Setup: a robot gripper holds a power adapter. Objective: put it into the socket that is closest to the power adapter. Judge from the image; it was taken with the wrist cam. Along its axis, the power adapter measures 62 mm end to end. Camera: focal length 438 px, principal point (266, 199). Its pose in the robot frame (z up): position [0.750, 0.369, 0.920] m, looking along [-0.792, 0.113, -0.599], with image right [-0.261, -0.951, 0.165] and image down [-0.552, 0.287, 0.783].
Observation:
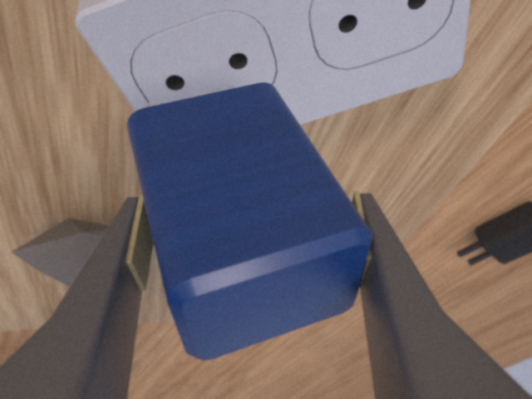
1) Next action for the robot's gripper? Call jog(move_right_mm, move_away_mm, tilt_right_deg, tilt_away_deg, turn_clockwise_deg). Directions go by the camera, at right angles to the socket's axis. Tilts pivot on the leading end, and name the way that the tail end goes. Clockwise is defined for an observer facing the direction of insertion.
jog(4.7, 3.3, -10, 5, -15)
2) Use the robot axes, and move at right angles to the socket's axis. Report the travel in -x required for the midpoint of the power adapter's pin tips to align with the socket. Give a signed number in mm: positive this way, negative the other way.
4.6
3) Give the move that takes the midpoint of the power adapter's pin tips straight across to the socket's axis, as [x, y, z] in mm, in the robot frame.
[-4.6, -3.5, 0.0]
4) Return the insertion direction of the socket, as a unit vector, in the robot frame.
[0.00, 0.00, -1.00]
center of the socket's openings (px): (206, 72)
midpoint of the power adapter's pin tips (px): (191, 98)
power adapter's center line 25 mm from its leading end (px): (218, 161)
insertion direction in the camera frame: [-0.16, -0.78, 0.60]
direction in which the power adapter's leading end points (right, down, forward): [-0.34, -0.69, 0.64]
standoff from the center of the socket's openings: 15.1 mm
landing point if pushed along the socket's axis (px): (188, 63)
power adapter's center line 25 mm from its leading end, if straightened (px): (198, 172)
